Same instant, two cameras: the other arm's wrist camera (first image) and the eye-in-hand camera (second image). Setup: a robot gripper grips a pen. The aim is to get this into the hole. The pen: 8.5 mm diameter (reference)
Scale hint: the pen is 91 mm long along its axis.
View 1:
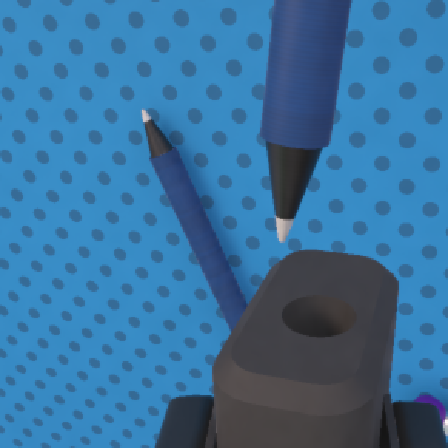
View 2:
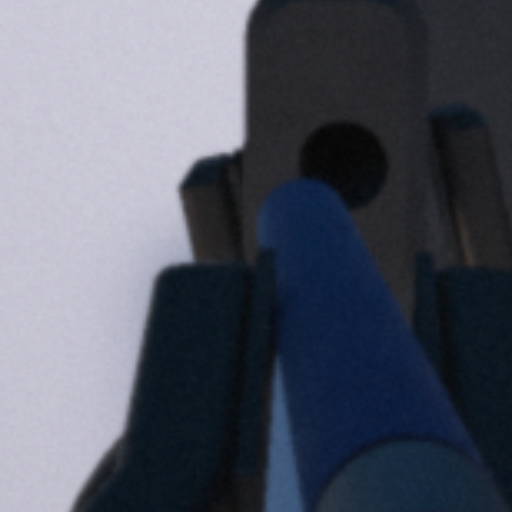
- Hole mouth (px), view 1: (318, 315)
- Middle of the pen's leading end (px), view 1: (281, 240)
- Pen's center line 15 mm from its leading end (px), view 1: (296, 125)
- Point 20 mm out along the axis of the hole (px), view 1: (323, 176)
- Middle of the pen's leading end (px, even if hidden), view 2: (294, 199)
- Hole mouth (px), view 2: (342, 166)
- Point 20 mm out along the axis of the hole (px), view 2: (342, 214)
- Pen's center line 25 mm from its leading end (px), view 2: (311, 251)
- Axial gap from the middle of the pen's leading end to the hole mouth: 11.1 mm
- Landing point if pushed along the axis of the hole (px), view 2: (298, 173)
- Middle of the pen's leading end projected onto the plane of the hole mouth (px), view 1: (281, 313)
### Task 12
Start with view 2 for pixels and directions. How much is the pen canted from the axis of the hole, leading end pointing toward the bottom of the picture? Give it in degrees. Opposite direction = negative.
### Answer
5
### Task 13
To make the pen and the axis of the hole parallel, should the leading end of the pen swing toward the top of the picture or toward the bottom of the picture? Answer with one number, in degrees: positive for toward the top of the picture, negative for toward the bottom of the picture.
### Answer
5
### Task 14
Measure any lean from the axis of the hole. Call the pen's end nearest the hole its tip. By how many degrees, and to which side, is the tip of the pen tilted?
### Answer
6° to the left
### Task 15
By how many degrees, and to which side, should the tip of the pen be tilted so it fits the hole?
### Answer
6° to the right
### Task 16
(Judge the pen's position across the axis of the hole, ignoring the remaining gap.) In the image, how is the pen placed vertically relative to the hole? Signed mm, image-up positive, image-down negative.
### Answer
-0.9 mm
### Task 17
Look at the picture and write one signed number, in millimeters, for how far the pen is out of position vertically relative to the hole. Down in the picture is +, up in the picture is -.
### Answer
+0.9 mm
